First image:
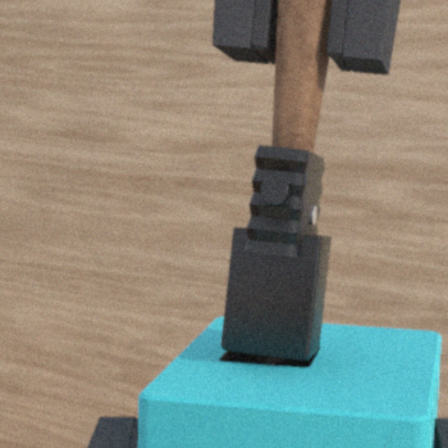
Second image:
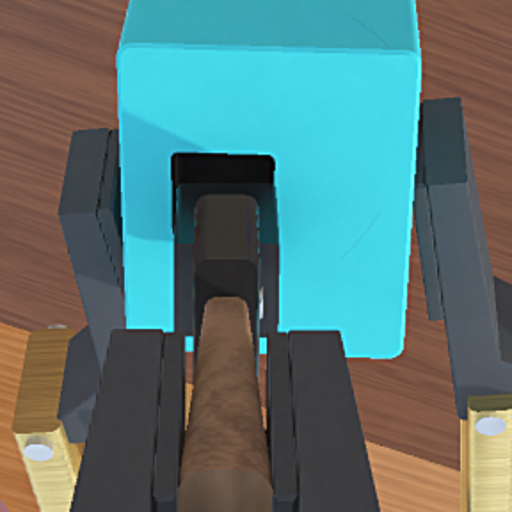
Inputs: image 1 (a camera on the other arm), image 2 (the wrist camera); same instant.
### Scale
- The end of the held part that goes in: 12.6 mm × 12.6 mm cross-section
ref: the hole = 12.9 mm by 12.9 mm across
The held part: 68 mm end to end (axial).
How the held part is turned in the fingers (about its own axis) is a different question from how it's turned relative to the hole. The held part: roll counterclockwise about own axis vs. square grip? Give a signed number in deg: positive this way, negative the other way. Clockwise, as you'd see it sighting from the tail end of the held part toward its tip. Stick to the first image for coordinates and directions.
0
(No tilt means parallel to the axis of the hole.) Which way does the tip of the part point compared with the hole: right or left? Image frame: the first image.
Left
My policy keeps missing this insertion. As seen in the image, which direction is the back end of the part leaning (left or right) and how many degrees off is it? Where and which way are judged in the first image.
Right, 4 degrees
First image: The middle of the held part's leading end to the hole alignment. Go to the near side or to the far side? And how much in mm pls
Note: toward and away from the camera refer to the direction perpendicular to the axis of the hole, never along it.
far side, 3.6 mm
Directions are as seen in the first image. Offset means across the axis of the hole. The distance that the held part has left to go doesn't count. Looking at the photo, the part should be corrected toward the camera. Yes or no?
No
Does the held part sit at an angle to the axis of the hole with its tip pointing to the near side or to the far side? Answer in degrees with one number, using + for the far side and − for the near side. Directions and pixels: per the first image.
-8
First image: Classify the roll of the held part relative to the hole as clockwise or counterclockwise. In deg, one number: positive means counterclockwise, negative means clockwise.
0
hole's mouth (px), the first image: x=271, y=353
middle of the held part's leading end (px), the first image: x=271, y=350
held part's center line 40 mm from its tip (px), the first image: x=301, y=73
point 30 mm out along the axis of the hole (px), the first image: x=277, y=149
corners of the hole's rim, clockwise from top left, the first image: x=237, y=339, x=320, y=345, x=308, y=367, x=218, y=360
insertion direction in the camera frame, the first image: [-0.04, 0.99, 0.16]
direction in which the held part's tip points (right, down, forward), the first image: [-0.11, 0.99, 0.03]
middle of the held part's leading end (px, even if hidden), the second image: x=226, y=225
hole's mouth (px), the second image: x=222, y=197
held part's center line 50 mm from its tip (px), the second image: x=225, y=450
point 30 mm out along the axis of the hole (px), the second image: x=207, y=345
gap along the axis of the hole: 1.3 mm
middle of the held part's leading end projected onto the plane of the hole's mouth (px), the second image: x=227, y=219
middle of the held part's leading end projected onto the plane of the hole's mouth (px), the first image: x=270, y=359
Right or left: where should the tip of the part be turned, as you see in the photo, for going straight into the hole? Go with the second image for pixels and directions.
right
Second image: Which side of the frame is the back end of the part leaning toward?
Right
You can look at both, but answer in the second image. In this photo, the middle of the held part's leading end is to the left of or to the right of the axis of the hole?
right
